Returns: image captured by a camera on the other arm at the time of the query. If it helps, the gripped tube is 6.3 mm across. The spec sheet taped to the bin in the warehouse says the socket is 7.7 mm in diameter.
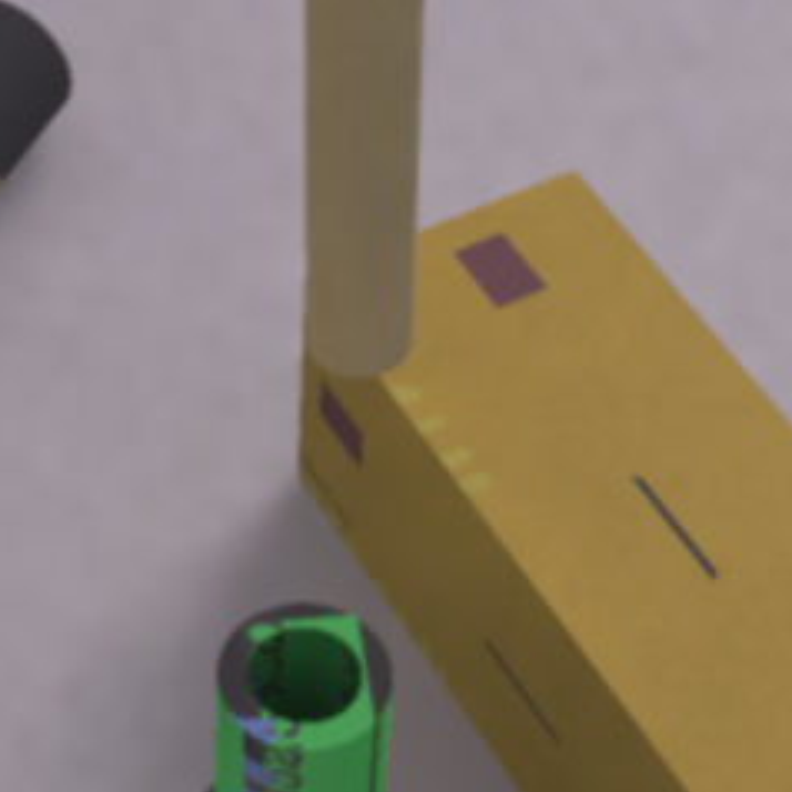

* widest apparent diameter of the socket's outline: 118 px
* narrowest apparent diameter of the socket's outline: 97 px
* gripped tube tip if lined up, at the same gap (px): [318, 370]
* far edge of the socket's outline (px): [307, 626]
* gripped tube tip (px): [359, 336]

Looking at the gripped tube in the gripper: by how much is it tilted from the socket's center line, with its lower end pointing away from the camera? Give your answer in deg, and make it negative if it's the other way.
1.1
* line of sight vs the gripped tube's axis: 39.7°

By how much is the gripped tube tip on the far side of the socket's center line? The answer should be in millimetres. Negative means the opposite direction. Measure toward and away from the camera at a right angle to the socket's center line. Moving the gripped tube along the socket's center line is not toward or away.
2.7
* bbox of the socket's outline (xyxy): [245, 626, 363, 724]
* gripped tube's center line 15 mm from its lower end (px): [362, 162]

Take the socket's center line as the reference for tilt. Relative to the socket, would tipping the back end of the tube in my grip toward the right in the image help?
Yes

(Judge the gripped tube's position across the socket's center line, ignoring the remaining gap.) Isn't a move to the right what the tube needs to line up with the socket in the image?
No

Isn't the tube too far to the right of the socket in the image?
Yes
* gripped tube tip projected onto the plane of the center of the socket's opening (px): [340, 642]
